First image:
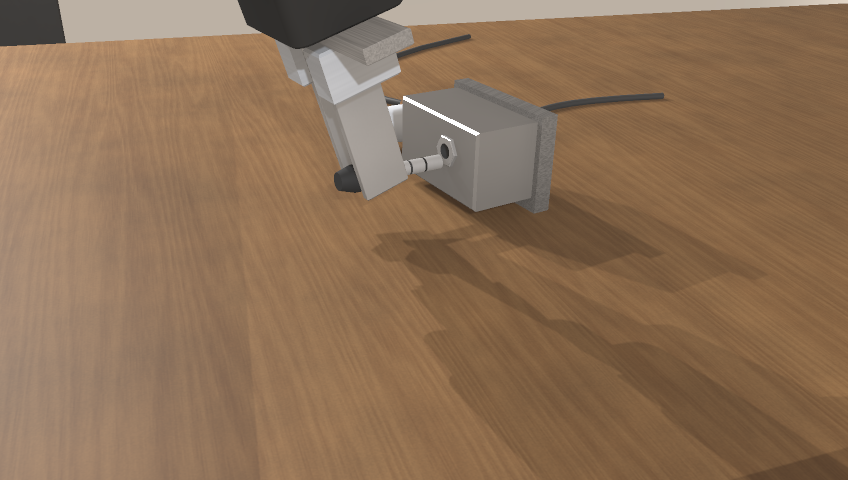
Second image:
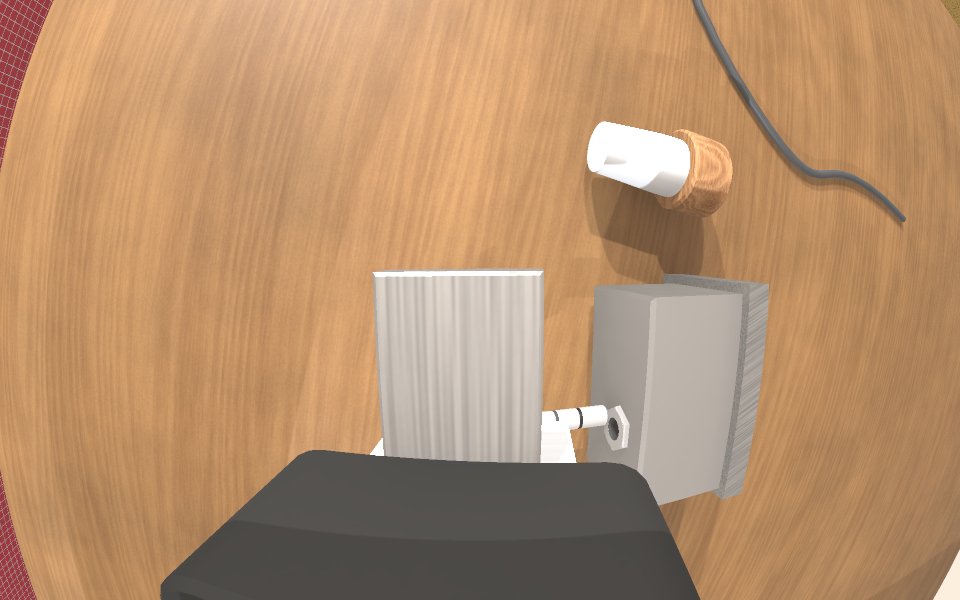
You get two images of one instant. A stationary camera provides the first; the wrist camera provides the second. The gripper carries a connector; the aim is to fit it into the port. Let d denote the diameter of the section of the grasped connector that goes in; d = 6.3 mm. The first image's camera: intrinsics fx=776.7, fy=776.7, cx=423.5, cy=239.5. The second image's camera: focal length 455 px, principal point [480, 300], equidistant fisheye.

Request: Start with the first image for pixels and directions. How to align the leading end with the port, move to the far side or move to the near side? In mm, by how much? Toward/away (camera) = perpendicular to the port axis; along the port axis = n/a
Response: near side, 5 mm
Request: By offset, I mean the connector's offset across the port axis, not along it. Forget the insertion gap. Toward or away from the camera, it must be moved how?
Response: Toward the camera
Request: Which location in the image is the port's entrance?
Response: [444, 151]
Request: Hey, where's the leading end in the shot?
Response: [440, 161]
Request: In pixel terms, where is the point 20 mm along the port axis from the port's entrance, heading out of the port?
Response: [406, 159]
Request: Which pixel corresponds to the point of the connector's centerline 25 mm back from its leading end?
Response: [392, 170]
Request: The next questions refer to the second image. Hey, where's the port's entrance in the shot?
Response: [613, 429]
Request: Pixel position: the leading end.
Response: [605, 414]
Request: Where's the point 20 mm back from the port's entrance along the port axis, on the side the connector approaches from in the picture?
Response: [550, 437]
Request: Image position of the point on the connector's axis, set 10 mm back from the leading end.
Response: [575, 418]
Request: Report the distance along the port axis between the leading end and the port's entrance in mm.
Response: 0 mm
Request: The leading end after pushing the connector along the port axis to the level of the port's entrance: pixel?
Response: [605, 414]
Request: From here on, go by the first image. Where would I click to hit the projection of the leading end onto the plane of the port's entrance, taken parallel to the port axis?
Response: [441, 161]
